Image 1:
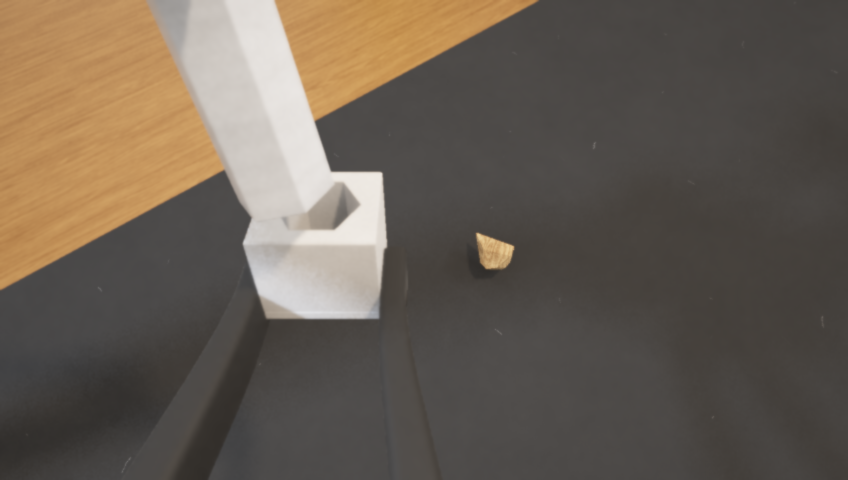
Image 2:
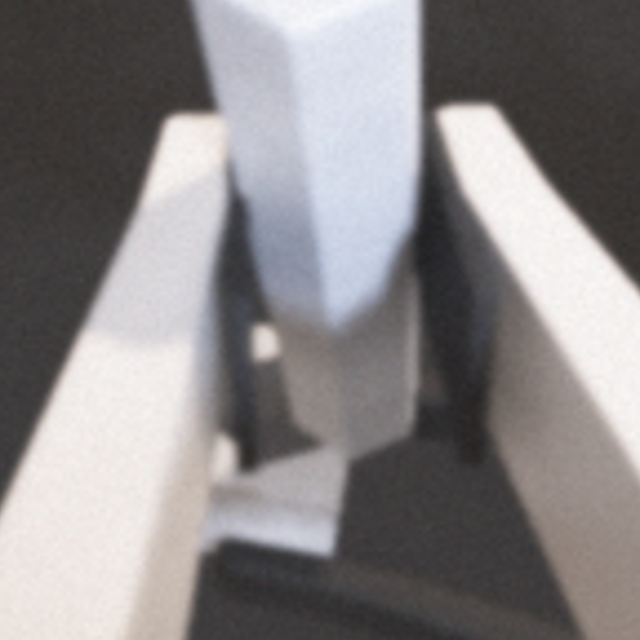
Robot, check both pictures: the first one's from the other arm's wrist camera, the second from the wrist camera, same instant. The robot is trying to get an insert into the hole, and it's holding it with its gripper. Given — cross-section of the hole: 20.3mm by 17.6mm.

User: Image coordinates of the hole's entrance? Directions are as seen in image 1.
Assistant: (317, 204)

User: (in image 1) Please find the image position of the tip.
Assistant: (287, 194)

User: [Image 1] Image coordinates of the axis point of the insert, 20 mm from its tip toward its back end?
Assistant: (249, 100)

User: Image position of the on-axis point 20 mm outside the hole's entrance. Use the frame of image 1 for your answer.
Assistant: (304, 129)

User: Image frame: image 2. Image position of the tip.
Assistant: (356, 396)

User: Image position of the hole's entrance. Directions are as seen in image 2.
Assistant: (272, 407)

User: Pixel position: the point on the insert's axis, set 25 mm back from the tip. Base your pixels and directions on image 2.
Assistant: (348, 330)

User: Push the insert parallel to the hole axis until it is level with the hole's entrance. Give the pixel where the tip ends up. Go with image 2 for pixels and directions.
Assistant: (348, 437)

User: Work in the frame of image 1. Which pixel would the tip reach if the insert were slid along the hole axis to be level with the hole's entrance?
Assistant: (297, 241)

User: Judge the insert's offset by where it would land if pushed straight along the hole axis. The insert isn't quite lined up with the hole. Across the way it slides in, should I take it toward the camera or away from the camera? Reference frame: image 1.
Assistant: away

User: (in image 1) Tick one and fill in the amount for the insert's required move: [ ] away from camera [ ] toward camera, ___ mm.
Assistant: Away from camera, 11 mm

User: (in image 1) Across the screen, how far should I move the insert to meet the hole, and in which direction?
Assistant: 6 mm to the right

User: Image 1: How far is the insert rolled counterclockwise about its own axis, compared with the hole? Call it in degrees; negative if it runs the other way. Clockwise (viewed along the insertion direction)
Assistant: 4

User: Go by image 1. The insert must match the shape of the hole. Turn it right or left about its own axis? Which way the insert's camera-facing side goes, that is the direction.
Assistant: left

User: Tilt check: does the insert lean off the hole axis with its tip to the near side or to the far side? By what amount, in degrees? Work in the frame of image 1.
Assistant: 8 deg to the near side

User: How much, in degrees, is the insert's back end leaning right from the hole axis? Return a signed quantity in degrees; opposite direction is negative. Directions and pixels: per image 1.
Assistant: -8

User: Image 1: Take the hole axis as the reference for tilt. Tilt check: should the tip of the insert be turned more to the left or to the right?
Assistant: left
